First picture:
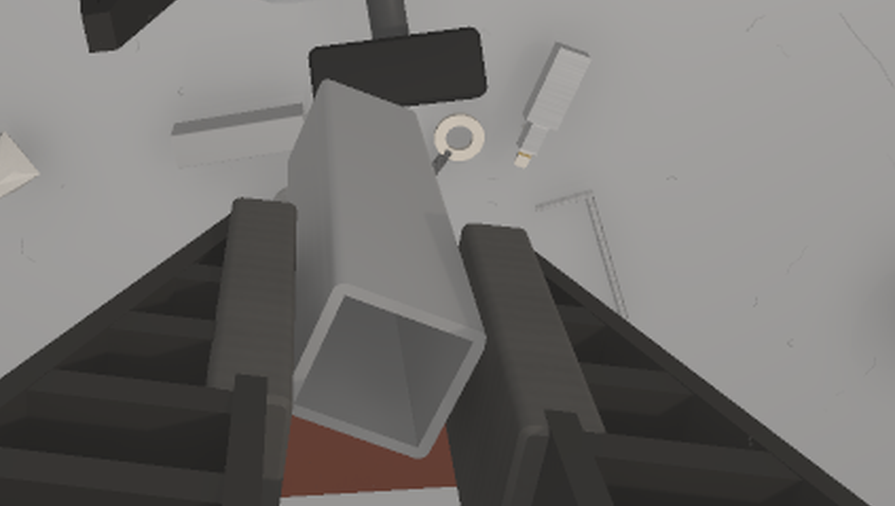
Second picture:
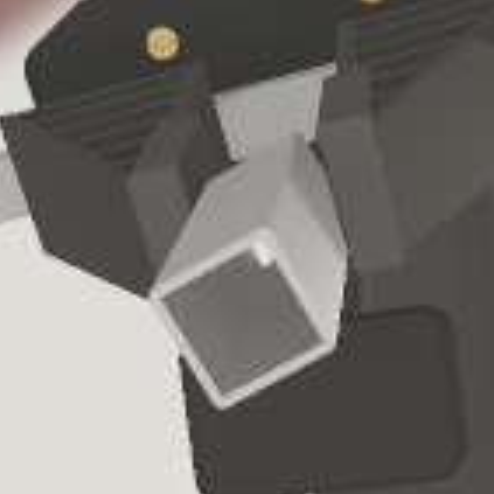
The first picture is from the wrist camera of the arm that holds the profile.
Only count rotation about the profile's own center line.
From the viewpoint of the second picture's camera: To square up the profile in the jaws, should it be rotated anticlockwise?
No

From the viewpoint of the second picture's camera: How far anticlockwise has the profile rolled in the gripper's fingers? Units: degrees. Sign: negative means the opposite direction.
15

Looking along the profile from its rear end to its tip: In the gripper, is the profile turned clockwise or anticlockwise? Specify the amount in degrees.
Clockwise, 15 degrees

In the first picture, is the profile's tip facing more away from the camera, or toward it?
Away

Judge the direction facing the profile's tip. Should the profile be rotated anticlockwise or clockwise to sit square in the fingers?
Clockwise
